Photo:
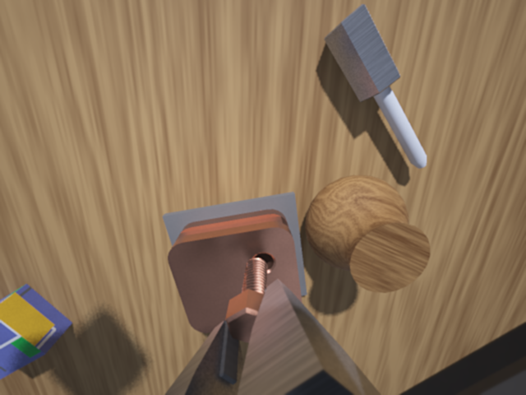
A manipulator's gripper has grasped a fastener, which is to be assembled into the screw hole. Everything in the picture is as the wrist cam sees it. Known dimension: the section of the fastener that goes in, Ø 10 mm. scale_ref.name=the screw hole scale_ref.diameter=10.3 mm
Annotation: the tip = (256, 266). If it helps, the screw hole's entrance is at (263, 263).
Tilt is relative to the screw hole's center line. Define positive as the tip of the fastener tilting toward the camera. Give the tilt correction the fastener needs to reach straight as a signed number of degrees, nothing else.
-5
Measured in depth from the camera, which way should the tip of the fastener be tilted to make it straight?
Away from the camera
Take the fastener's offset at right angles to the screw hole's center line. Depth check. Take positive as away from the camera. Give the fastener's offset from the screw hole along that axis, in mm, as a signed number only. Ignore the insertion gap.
-3
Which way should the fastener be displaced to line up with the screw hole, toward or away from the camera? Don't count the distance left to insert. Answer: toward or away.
away
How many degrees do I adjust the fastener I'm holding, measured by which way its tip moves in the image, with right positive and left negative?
-6°
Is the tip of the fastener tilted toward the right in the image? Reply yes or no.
yes
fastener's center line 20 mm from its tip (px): (253, 301)
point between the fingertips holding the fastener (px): (251, 308)
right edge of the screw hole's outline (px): (274, 262)
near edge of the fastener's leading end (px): (256, 257)
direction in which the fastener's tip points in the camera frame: [0.05, -0.42, 0.90]
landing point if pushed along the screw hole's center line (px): (256, 259)
